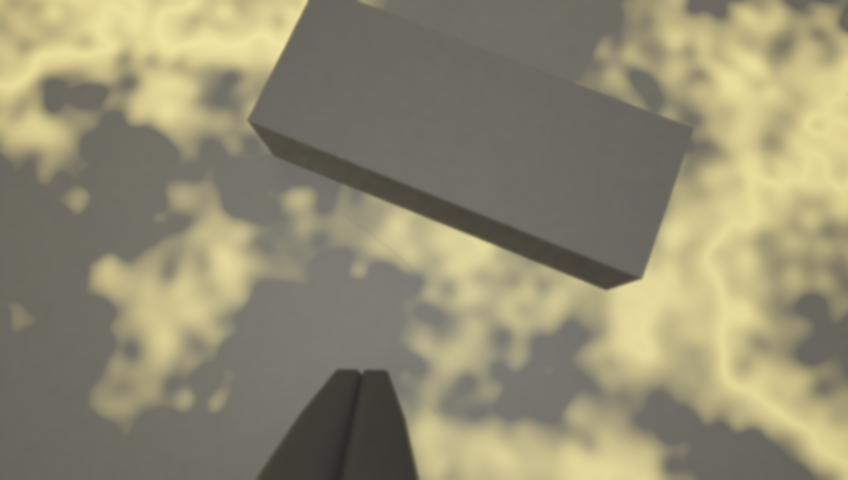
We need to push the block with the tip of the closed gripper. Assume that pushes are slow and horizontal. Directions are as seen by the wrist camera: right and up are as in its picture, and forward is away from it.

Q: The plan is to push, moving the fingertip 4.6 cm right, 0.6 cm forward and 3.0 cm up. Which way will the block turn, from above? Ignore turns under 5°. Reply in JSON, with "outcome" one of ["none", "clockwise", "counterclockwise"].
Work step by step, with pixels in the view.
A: The push goes from (362, 399) to (610, 228).
In the view, it goes mostly right.
The center of mass is at (466, 143). Projected to the push's height, it's at (464, 150).
The push's line passes below the center of mass.
Pushing right, below the center of mass, turns it counterclockwise.
Answer: {"outcome": "counterclockwise"}

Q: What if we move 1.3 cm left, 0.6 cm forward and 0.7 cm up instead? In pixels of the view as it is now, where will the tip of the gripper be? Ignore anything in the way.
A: (297, 350)

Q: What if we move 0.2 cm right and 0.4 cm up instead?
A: (373, 377)

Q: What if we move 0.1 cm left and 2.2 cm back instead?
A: (340, 444)
